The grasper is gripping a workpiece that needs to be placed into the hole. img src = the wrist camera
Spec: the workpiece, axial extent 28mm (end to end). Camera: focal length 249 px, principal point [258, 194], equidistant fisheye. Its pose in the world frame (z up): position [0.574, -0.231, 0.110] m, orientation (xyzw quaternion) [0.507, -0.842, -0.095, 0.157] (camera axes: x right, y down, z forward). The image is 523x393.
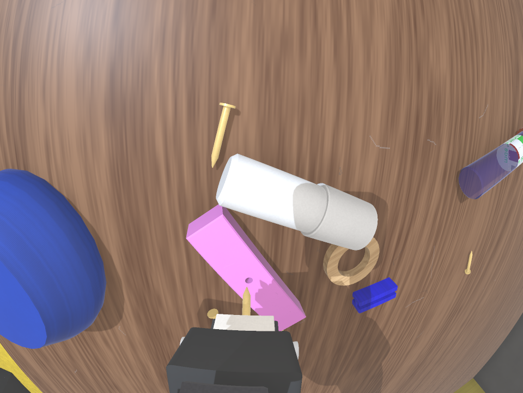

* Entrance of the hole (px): [248, 280]
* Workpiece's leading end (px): [246, 287]
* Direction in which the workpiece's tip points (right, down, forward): [-0.02, -0.44, 0.90]
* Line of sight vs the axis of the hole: 39.2°
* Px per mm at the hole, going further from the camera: 1.6
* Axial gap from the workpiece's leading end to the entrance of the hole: 14.0 mm
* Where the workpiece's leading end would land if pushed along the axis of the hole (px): [242, 268]
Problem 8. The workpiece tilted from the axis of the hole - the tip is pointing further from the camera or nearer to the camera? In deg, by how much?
Nearer, 6.2°
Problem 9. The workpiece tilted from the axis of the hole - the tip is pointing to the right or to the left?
Right
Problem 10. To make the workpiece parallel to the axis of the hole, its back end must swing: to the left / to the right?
Right
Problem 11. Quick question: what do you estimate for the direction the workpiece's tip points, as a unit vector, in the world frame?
[0.05, -0.19, -0.98]
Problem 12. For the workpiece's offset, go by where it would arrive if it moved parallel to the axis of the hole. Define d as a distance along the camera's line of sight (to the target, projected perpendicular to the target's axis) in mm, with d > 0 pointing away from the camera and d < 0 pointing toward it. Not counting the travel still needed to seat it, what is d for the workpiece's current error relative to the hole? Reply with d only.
-8.1
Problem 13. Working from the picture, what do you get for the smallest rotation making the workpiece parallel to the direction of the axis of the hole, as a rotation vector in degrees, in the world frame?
[11, 3, 0]
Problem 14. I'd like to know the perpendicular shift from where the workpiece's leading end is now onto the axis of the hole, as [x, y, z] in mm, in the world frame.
[-8.1, 1.0, 0.0]
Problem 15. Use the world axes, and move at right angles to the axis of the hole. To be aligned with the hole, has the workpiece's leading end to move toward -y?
No
